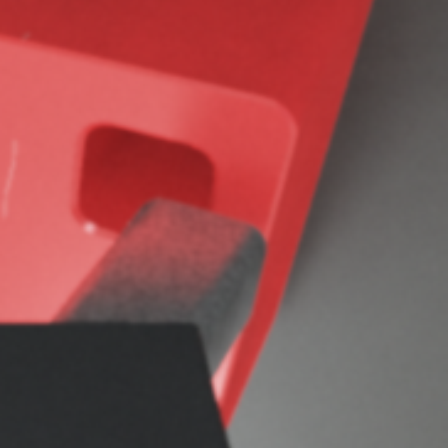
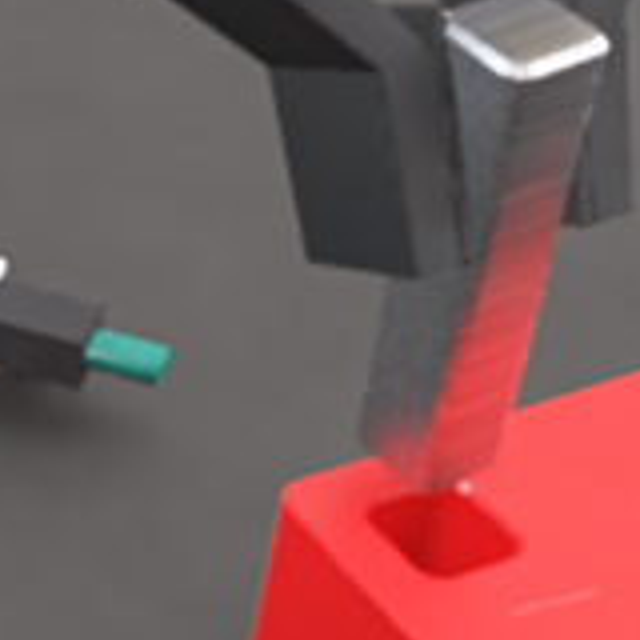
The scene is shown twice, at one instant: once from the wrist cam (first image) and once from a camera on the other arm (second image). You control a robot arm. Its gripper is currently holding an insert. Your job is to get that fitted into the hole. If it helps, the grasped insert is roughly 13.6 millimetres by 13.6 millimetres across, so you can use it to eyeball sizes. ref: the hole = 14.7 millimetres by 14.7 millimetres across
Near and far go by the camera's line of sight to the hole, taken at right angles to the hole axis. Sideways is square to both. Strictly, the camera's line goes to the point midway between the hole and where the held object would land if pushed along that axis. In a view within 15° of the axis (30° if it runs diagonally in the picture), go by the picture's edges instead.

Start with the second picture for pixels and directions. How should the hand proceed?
Tilt the insert's rear end 6 degrees away from the camera, pivoting on its tip. Turn it 2 degrees clockwise, as seen from its rear end. Move the insert 4.2 mm right and 7.9 mm towards the camera. Then guide it straight in.
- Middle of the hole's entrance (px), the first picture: (140, 192)
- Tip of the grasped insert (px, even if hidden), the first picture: (198, 259)
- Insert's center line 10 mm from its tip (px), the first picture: (163, 308)
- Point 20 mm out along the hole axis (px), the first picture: (70, 301)
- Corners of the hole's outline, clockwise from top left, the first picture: (83, 120), (218, 155), (194, 261), (72, 223)
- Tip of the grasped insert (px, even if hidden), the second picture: (425, 451)
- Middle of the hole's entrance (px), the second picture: (442, 527)
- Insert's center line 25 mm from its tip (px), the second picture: (460, 297)
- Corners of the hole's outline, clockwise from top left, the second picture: (355, 506), (451, 474), (531, 548), (432, 582)
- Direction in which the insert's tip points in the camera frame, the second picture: [0.04, 0.75, 0.66]
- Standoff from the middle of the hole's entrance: 4.5 mm
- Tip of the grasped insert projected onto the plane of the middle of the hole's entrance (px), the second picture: (418, 478)
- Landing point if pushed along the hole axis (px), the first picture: (210, 235)
